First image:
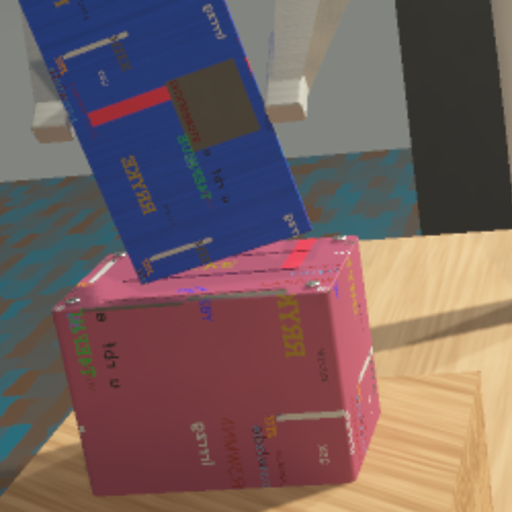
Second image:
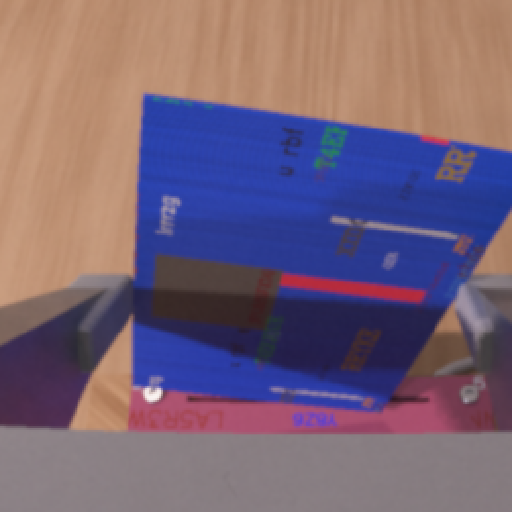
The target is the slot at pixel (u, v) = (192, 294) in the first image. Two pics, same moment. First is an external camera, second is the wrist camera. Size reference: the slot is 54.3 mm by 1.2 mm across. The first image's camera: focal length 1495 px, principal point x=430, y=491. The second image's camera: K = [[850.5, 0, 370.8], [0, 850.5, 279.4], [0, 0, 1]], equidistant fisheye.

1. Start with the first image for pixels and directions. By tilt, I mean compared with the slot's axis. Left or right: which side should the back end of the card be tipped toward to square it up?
Right
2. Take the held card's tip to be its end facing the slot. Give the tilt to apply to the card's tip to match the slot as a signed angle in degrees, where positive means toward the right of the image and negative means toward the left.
-12°
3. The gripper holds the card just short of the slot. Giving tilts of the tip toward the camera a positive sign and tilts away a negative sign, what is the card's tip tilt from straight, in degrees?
+4°
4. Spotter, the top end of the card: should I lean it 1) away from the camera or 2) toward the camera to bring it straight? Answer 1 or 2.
2
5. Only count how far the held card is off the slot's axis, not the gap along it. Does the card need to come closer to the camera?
Yes.
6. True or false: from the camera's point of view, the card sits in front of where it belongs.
False
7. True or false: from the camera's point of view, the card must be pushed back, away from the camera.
False
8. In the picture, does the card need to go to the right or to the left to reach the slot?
It needs to go to the left.
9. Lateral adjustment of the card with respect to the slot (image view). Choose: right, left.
Left
